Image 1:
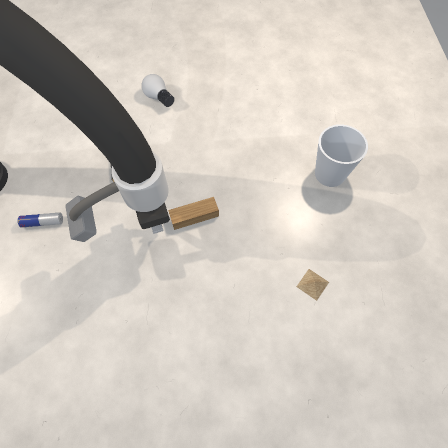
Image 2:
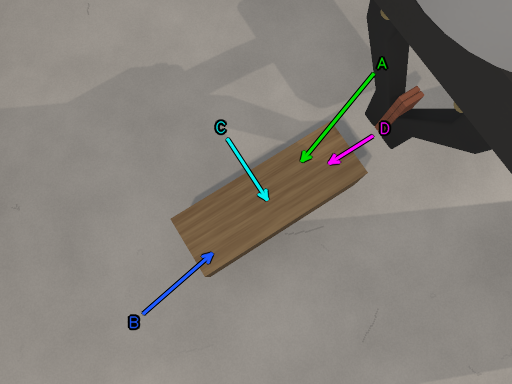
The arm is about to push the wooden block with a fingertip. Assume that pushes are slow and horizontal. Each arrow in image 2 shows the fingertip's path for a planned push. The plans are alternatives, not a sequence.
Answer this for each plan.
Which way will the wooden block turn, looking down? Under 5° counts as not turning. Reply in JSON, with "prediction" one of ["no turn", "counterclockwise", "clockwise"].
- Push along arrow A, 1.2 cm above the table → {"prediction": "no turn"}
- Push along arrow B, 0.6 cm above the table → {"prediction": "no turn"}
